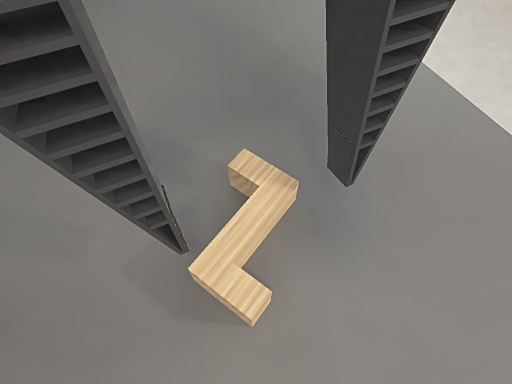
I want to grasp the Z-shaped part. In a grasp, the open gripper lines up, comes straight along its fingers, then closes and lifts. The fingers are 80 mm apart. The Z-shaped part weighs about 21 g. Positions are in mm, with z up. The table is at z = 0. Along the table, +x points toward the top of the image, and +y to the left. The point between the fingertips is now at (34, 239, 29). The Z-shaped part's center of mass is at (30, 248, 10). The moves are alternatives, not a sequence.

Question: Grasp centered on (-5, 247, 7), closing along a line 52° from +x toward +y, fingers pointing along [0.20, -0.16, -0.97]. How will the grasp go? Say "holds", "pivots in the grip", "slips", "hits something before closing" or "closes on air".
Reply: holds

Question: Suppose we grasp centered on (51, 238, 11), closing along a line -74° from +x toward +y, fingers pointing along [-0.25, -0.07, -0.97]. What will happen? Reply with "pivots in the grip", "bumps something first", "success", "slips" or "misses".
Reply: success

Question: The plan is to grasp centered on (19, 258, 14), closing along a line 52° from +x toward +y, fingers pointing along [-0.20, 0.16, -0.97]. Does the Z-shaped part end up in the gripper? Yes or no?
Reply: Yes
